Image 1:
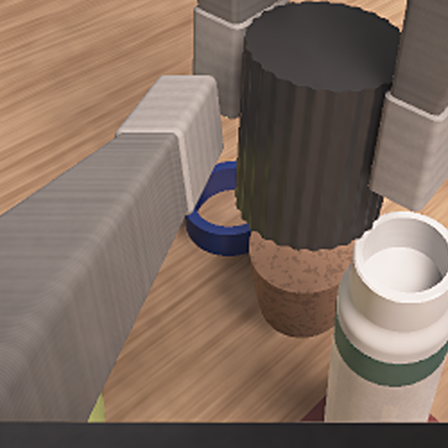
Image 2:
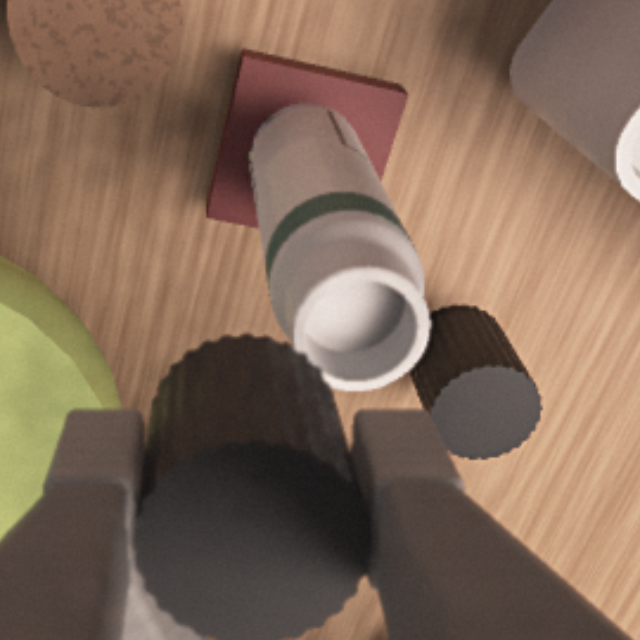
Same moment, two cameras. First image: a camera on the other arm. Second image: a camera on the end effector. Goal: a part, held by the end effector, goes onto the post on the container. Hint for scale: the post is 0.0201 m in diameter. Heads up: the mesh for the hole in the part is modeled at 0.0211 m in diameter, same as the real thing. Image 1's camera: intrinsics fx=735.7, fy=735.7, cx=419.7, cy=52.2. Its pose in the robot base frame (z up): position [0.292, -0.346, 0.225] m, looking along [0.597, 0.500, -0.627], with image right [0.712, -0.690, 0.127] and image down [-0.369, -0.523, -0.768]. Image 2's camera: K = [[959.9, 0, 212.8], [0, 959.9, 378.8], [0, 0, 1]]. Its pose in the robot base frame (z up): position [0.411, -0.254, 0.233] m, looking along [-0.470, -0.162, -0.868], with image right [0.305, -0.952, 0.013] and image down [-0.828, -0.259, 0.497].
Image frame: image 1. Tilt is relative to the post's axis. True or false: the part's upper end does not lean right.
false
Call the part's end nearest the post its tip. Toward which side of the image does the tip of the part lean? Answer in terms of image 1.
Left
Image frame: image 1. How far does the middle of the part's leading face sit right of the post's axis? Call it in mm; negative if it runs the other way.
-18.6
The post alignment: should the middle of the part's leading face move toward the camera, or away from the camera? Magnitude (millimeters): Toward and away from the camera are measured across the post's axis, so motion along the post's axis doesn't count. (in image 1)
toward, 1.1 mm
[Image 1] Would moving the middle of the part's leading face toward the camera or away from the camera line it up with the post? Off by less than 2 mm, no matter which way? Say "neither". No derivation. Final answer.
neither
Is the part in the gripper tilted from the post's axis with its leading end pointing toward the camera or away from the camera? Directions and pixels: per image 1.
toward
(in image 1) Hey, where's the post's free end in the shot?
(407, 253)
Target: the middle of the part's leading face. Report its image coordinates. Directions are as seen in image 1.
(309, 195)
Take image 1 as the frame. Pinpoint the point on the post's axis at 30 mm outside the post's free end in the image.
(429, 141)
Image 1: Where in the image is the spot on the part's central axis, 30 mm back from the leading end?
(328, 52)
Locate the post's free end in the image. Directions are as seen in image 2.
(360, 332)
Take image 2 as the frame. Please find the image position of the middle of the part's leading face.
(243, 421)
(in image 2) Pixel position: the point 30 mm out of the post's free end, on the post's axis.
(398, 449)
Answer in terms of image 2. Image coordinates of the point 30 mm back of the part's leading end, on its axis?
(251, 538)
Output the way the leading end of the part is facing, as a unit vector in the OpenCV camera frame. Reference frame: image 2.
[0.00, -0.38, 0.92]
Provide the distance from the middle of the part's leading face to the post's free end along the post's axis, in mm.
12.2 mm
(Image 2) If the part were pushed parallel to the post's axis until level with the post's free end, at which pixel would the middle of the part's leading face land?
(240, 377)
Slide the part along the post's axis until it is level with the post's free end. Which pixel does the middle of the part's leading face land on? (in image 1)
(307, 237)
